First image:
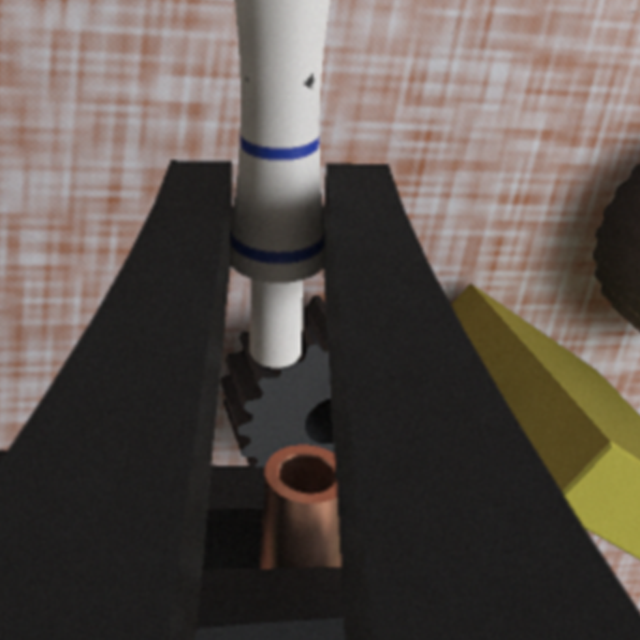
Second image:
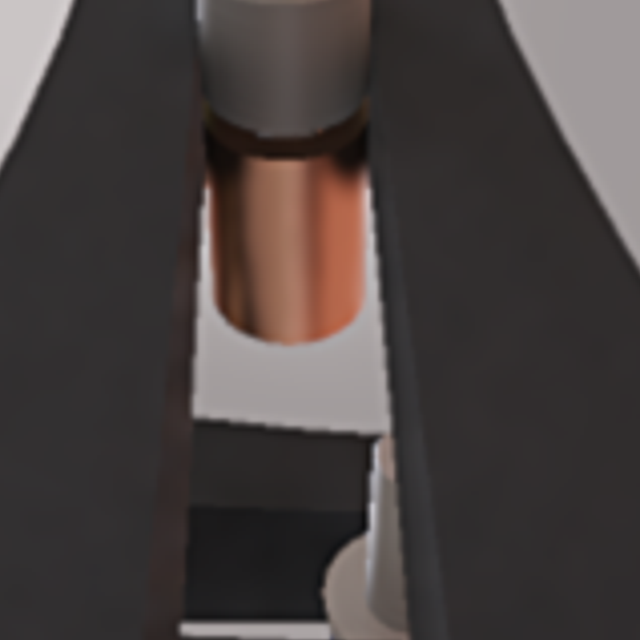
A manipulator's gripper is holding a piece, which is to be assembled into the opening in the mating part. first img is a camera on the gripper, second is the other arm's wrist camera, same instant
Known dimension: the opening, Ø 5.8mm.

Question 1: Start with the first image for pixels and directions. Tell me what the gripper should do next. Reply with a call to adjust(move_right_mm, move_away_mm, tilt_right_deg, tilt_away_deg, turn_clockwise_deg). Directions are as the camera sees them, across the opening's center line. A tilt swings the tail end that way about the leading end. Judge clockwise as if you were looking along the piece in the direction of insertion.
adjust(4.1, -7.1, 2, 2, 0)
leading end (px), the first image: [275, 352]
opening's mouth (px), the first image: [307, 473]
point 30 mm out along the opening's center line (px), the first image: [327, 207]
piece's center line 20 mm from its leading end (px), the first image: [278, 182]
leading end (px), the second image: [421, 457]
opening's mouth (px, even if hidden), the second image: [288, 288]
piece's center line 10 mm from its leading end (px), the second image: [411, 576]
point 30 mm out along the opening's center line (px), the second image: [294, 630]
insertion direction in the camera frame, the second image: [-0.04, -0.84, -0.54]
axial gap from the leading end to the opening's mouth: 9.4 mm
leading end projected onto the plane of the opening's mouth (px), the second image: [426, 337]
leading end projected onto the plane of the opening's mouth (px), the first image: [271, 424]

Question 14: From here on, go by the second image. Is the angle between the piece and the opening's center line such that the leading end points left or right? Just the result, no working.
right

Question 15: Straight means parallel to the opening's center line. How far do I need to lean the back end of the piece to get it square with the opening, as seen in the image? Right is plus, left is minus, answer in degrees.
2.1°
